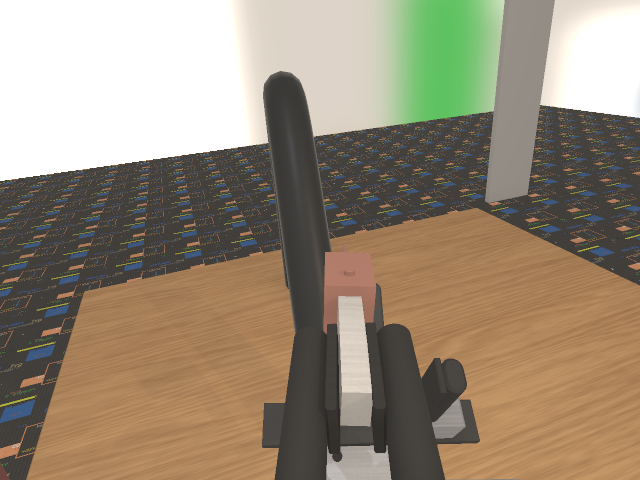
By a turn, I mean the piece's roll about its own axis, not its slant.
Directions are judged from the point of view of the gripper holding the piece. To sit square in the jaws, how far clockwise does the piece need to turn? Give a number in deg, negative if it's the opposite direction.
-4.9
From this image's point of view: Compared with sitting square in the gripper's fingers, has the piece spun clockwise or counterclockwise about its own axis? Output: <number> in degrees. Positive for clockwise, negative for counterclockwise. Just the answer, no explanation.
4.9
